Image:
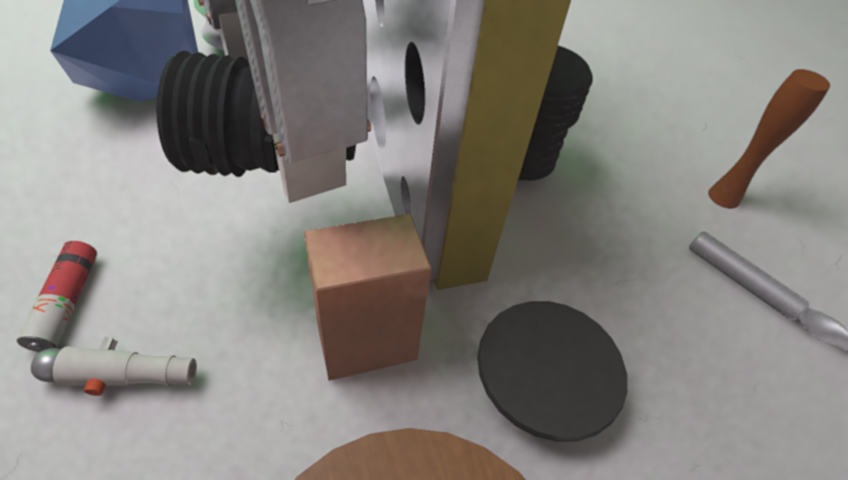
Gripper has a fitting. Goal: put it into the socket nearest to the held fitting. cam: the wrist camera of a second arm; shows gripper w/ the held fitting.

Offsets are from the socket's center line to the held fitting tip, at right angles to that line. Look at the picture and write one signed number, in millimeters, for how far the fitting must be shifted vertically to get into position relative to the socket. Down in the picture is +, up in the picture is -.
-14.9 mm

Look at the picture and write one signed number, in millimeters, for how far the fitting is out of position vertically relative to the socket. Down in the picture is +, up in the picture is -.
+14.9 mm

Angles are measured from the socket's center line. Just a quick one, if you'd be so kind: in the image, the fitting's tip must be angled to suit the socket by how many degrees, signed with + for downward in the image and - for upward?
-11°

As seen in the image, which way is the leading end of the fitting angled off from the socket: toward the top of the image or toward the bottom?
bottom

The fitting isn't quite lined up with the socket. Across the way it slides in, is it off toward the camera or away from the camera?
away

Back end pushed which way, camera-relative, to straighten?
Toward the camera.

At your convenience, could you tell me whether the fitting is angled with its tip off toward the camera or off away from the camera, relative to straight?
Toward

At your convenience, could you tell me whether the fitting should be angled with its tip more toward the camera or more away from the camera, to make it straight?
Away
